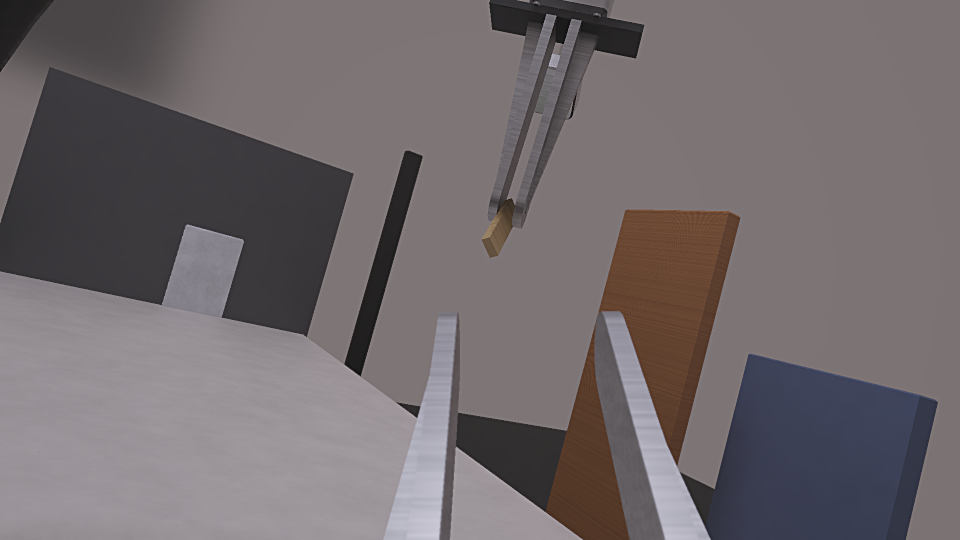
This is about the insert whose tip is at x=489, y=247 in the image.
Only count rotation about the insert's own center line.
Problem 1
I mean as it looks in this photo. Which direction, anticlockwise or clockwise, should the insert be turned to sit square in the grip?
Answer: Clockwise
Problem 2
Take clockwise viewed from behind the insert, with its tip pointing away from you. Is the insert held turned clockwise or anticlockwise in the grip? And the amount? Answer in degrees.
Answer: 32 degrees clockwise
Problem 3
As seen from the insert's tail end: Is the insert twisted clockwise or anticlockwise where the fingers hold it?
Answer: Clockwise
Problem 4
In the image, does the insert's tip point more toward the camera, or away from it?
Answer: Toward
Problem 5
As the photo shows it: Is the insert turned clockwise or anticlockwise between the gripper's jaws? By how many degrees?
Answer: 32 degrees anticlockwise
